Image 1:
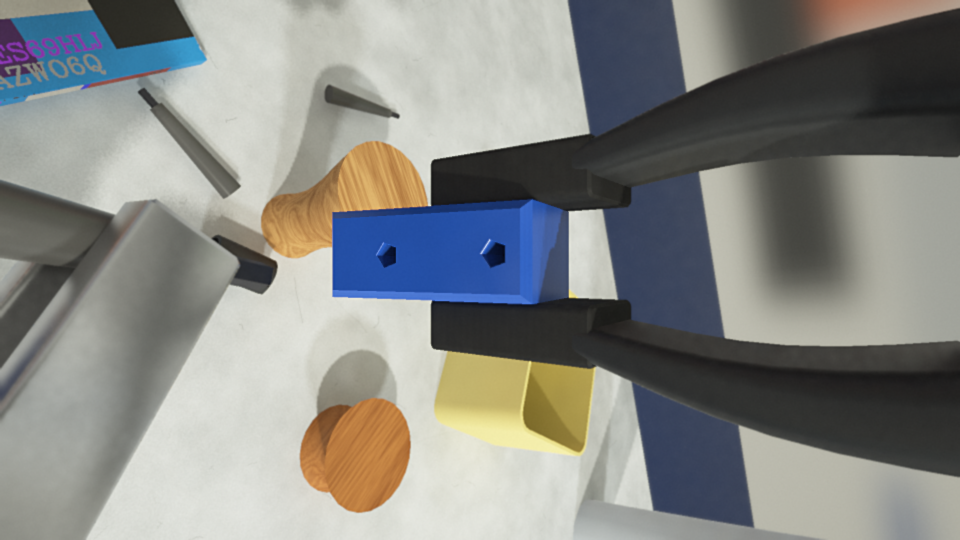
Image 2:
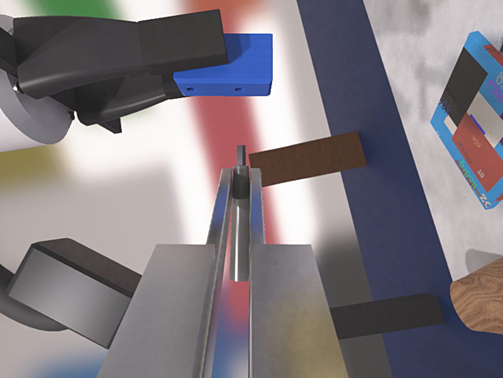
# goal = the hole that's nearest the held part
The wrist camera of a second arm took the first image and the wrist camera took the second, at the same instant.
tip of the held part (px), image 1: (264, 276)
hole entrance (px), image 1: (386, 255)
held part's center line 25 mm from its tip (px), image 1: (47, 230)
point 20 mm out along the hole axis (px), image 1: (304, 252)
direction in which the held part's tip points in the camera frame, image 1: [0.44, 0.19, 0.88]
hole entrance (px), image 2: (239, 90)
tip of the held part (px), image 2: (240, 145)
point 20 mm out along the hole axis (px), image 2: (239, 132)
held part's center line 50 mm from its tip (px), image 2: (242, 255)
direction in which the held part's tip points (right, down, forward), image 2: [-0.01, -0.99, -0.12]
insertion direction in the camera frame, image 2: [0.00, -1.00, 0.08]
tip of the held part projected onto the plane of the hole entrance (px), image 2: (241, 86)
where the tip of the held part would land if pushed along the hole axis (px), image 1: (382, 274)
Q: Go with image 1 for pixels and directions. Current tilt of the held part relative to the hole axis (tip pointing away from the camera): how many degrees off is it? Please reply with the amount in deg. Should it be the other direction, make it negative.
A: -0.6
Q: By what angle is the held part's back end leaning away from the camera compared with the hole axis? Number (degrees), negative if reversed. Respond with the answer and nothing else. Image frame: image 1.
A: 0.6
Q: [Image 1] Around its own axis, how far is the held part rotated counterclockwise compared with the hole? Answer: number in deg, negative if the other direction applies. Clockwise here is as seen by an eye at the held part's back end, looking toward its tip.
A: 0.0
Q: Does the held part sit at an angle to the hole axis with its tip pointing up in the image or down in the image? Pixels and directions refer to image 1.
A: down
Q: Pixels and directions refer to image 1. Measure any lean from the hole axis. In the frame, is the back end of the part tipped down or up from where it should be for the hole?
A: up
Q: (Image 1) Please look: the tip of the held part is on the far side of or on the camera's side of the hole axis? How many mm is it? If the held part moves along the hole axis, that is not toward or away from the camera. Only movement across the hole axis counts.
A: far side, 1 mm
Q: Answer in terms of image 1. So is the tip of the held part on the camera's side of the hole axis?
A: no
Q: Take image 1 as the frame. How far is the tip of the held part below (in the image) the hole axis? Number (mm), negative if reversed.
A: 4
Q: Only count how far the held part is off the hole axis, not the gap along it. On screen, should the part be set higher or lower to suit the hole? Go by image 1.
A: higher
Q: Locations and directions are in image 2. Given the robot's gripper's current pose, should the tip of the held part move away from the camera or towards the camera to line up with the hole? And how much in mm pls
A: away, 4 mm
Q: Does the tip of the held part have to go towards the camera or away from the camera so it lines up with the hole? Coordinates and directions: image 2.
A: away
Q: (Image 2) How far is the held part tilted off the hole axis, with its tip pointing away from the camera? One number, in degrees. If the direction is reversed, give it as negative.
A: -11.2
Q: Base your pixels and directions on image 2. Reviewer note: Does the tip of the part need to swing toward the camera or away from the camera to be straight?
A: The tip needs to swing 11.2° away from the camera.
